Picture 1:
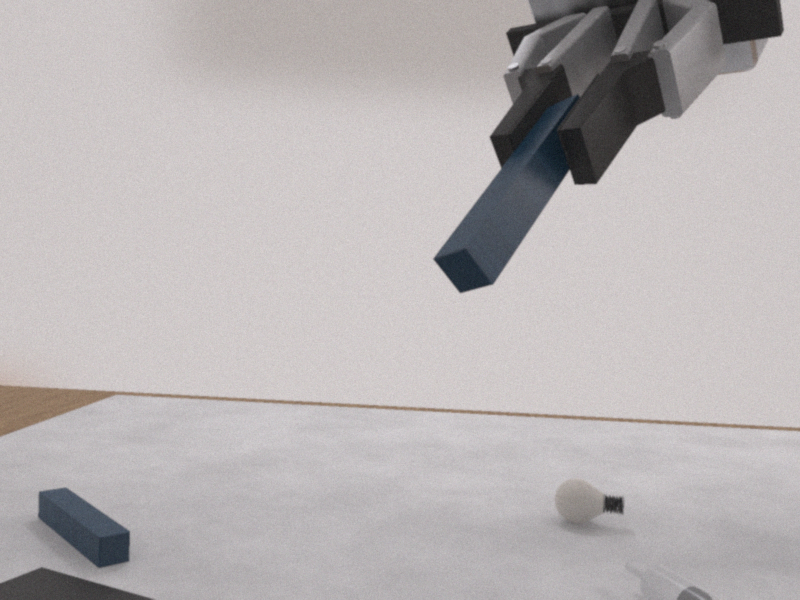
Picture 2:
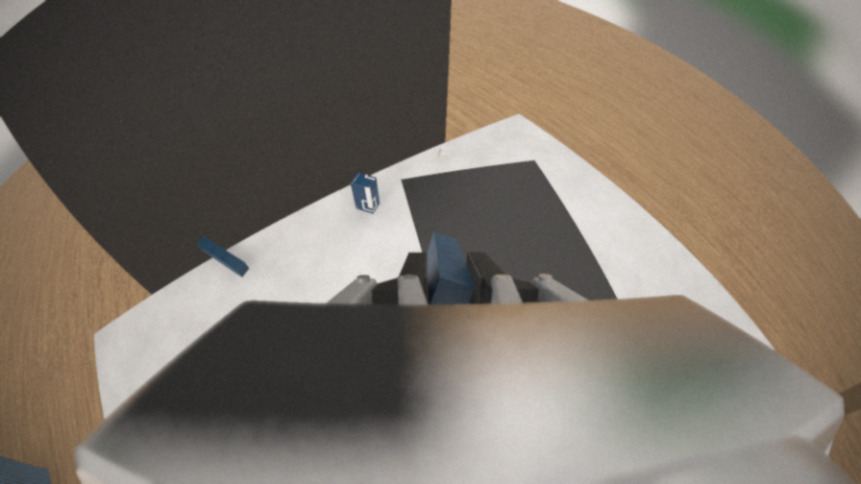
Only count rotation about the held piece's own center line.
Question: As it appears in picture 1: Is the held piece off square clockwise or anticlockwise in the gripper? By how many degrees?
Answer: Anticlockwise, 18°

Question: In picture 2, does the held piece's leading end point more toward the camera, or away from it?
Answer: Away
